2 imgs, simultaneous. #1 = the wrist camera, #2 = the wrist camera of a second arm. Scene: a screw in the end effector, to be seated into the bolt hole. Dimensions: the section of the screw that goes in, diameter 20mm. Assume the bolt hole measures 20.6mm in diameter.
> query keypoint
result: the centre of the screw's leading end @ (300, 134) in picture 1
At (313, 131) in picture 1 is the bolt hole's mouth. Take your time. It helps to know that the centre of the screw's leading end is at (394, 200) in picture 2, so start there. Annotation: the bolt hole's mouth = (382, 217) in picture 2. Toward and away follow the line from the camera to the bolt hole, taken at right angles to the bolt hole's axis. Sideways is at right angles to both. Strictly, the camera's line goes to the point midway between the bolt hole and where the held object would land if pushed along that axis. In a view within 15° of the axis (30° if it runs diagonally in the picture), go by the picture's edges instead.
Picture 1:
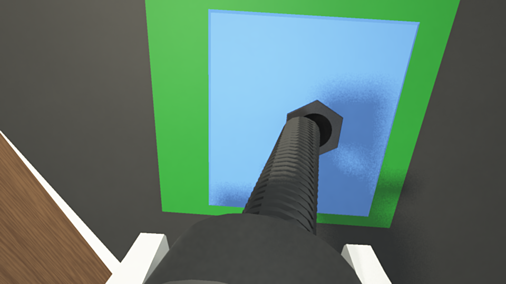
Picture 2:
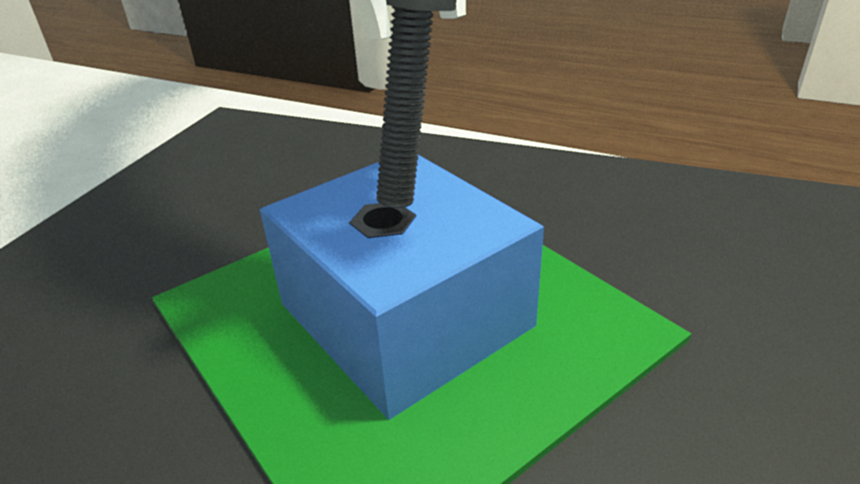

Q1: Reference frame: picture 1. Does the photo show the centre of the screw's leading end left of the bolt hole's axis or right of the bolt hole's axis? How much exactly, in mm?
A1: left, 6.5 mm
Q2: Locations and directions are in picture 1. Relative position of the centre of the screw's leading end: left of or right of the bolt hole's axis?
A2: left
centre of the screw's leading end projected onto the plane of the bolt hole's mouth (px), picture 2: (395, 212)
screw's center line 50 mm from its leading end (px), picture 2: (403, 104)
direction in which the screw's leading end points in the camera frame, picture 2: [-0.11, 0.88, 0.45]
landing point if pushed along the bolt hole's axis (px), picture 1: (298, 129)
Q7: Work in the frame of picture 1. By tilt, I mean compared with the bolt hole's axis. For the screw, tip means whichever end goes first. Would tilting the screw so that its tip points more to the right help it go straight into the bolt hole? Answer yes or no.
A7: no
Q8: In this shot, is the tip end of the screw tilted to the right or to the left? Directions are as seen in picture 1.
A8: It's tilted to the right.
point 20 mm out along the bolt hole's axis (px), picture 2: (379, 184)
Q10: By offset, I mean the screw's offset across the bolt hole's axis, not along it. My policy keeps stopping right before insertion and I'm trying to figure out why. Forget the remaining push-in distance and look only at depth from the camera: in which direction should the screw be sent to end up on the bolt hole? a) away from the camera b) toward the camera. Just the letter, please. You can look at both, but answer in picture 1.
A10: a
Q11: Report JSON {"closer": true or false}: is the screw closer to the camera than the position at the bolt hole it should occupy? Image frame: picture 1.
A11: {"closer": true}
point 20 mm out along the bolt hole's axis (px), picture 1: (320, 144)
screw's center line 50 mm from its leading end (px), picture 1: (288, 180)
